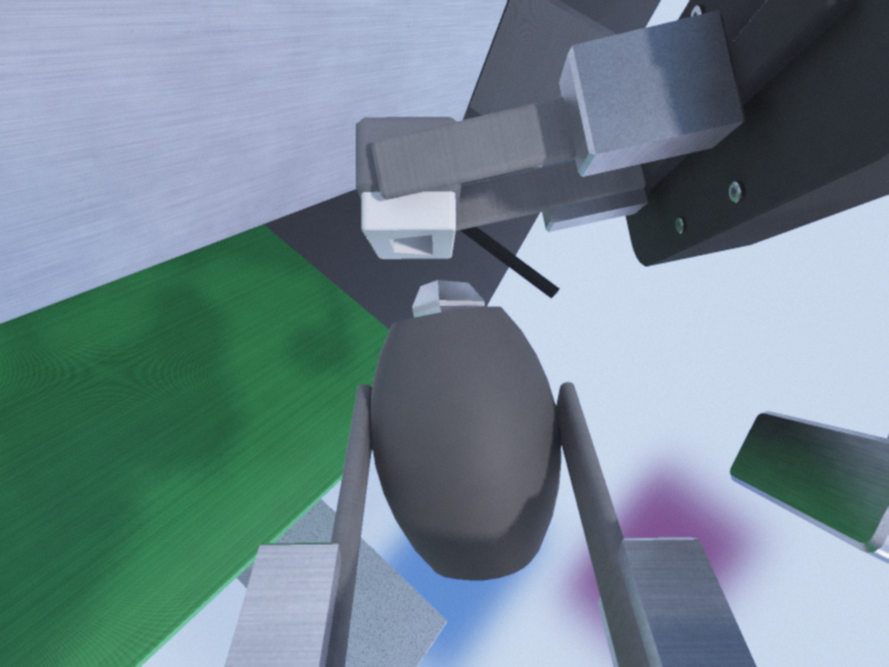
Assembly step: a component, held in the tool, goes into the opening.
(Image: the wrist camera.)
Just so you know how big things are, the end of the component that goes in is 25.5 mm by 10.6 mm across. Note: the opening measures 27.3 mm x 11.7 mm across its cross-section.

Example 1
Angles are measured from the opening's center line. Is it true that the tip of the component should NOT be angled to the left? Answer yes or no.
yes
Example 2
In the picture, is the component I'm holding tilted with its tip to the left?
Yes
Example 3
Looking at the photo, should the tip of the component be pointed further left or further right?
It should be pointed further right.
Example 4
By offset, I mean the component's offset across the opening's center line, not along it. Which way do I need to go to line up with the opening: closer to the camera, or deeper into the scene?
Deeper into the scene.
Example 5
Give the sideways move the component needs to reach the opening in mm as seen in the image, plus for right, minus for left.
-8.2 mm
